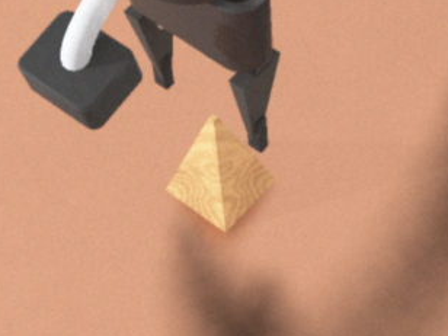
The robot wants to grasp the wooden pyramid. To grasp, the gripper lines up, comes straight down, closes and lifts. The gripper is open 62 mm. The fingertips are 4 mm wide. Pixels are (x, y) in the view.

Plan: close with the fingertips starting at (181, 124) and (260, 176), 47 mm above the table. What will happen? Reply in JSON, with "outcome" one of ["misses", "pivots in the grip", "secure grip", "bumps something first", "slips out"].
{"outcome": "secure grip"}
